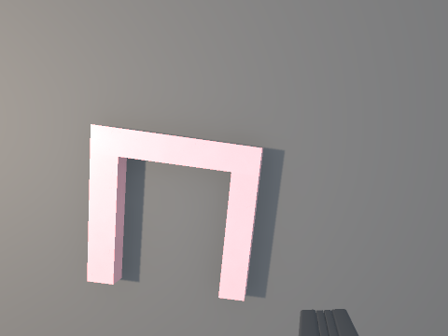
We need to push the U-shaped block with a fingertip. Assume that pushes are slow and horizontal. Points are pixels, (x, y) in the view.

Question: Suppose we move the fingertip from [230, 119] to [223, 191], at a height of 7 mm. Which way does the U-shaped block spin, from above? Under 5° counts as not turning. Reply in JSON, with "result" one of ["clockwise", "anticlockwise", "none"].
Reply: {"result": "clockwise"}
